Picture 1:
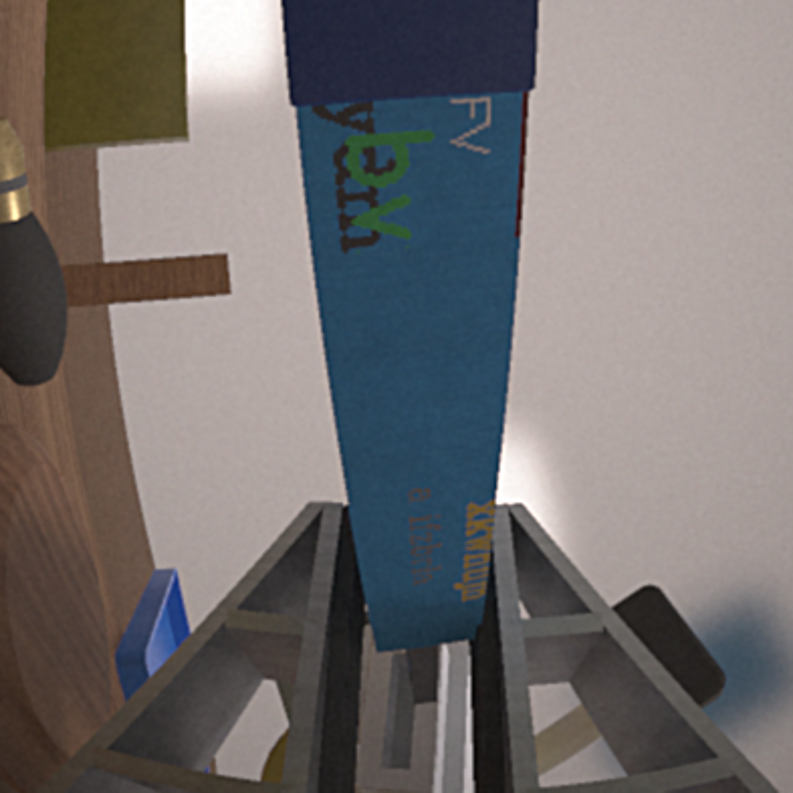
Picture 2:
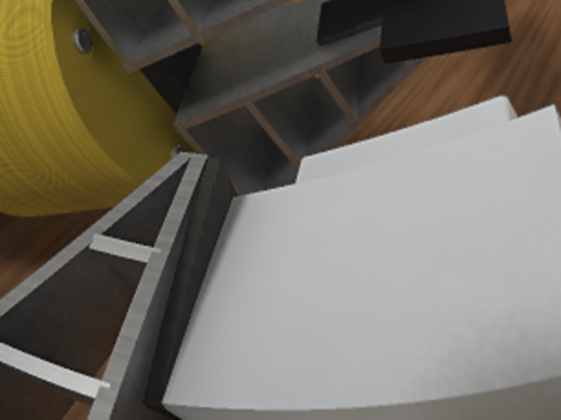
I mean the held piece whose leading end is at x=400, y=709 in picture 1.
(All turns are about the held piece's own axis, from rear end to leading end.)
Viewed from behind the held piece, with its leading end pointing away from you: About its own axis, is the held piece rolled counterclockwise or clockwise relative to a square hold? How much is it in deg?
25.9° counterclockwise
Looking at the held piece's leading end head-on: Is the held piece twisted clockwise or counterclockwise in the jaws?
Clockwise
